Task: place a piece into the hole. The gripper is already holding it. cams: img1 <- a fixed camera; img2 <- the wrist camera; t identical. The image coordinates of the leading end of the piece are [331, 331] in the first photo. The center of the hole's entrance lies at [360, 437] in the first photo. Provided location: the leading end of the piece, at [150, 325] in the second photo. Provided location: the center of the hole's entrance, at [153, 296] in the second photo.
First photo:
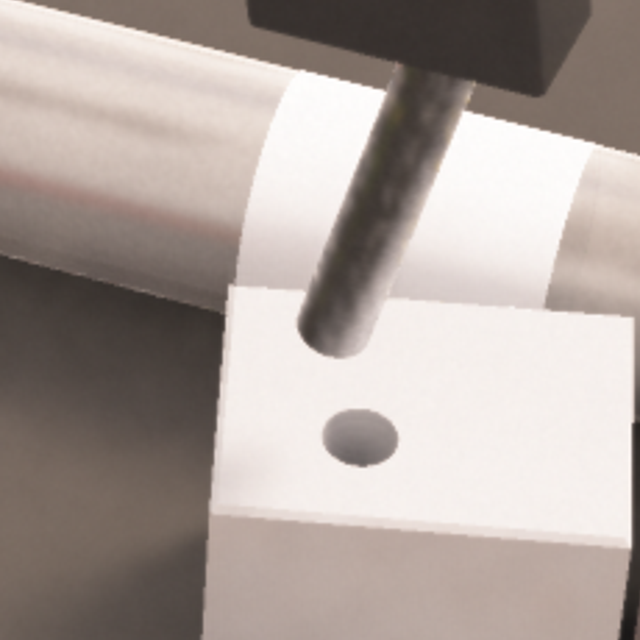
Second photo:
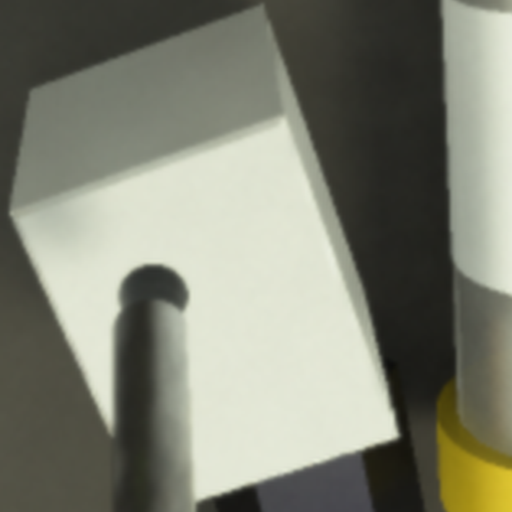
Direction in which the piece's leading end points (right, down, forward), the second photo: [-0.02, -0.67, 0.74]
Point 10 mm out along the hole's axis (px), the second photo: [153, 351]
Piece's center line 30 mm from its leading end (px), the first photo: [430, 88]
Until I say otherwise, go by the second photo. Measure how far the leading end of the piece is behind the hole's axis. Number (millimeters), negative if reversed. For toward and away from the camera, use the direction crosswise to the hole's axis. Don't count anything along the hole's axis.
-3.0
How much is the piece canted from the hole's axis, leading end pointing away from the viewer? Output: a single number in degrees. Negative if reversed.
-12
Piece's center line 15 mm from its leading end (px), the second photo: [152, 454]
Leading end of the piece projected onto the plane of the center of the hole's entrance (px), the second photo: [149, 264]
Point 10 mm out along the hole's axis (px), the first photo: [367, 352]
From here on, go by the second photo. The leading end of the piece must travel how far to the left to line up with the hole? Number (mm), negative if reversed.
-0.3
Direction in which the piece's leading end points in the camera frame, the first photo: [-0.18, 0.67, 0.72]
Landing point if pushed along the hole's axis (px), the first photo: [324, 426]
